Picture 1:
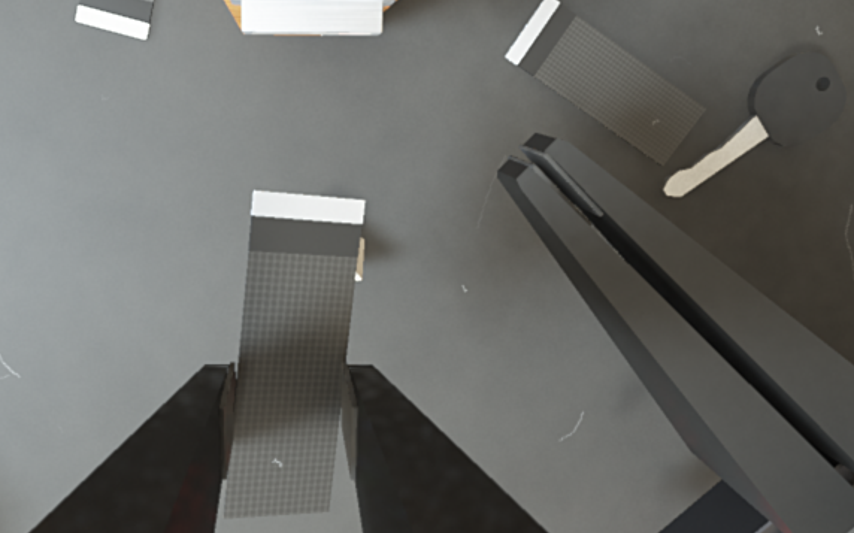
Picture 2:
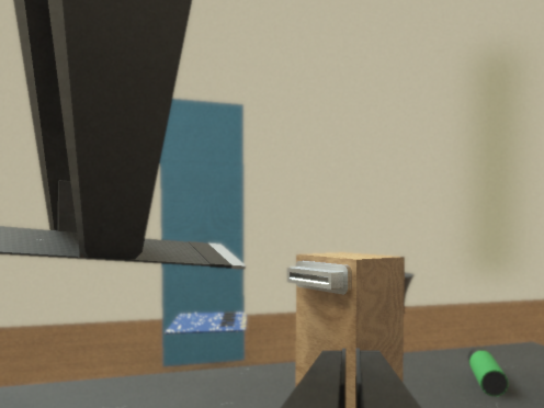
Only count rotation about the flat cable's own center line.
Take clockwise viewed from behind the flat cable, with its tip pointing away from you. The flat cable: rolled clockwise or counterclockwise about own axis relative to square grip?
clockwise
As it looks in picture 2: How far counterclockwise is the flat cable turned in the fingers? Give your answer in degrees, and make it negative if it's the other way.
-16.8
